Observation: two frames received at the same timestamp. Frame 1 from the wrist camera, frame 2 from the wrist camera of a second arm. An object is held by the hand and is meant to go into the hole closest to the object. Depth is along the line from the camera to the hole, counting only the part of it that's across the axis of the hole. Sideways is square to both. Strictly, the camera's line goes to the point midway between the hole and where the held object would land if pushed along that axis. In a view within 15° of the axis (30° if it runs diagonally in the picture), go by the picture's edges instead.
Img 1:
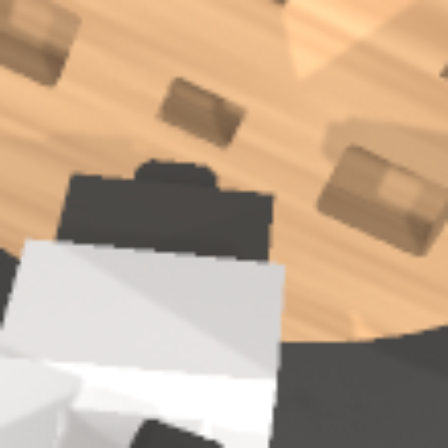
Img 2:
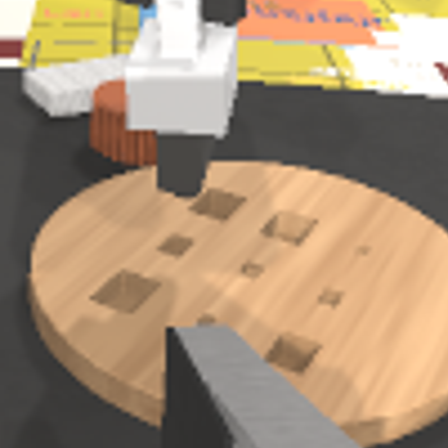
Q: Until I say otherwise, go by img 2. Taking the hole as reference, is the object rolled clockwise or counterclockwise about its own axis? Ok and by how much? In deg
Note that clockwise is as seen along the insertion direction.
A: Counterclockwise, 17°
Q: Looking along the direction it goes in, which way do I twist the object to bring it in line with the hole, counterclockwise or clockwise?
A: Twist it 17° clockwise.
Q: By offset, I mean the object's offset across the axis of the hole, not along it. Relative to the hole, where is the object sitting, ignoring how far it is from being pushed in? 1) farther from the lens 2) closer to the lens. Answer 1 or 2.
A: 2
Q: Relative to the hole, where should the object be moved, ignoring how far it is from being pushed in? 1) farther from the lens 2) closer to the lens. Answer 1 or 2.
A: 1
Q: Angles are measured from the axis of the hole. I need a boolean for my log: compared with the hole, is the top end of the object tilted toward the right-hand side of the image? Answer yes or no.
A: no
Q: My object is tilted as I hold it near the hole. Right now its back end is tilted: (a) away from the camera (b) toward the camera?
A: b
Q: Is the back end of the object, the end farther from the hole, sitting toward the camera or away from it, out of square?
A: Toward the camera
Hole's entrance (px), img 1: (201, 116)
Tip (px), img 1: (178, 179)
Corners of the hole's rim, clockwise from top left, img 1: (176, 78), (246, 111), (226, 152), (157, 120)
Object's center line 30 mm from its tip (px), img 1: (147, 364)
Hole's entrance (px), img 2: (175, 244)
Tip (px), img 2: (187, 190)
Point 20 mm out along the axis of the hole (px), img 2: (182, 176)
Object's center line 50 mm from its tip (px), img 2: (182, 9)
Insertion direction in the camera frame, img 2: [0.01, 0.86, 0.51]
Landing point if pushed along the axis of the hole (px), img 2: (182, 247)
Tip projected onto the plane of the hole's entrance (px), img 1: (210, 105)
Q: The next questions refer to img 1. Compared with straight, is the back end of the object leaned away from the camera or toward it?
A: Away from the camera
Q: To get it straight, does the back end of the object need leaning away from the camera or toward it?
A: Toward the camera
